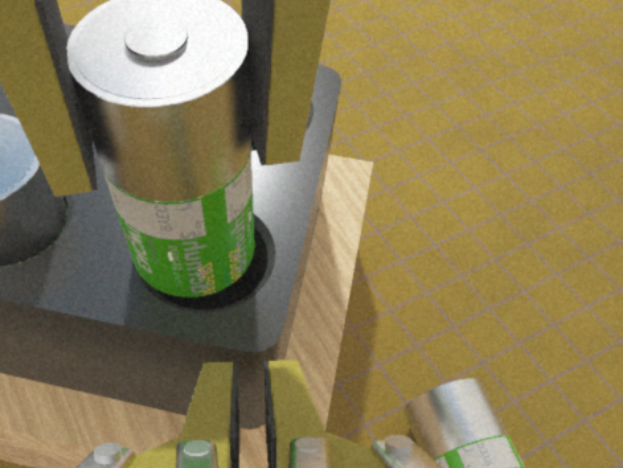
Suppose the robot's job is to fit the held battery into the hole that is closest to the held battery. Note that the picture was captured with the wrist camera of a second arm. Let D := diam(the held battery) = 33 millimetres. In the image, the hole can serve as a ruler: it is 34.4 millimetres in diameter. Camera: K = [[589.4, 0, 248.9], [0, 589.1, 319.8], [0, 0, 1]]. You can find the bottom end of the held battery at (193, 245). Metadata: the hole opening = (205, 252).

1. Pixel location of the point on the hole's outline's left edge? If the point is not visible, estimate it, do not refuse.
(142, 258)
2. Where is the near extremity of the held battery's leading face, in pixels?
(198, 297)
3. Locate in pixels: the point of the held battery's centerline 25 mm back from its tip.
(181, 181)
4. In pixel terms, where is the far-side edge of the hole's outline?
(200, 204)
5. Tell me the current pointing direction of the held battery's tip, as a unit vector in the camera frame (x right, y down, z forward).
[0.02, 0.49, 0.87]
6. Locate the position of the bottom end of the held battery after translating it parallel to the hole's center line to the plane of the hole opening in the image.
(194, 252)
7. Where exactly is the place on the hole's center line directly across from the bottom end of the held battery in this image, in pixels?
(205, 245)
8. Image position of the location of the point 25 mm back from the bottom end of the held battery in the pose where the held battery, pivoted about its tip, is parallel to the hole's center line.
(185, 180)
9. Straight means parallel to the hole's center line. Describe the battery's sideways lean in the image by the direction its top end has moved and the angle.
Left, 2°
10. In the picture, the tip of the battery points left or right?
right
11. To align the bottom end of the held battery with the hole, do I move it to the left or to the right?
right
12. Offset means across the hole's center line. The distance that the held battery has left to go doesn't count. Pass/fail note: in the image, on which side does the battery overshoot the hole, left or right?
Left
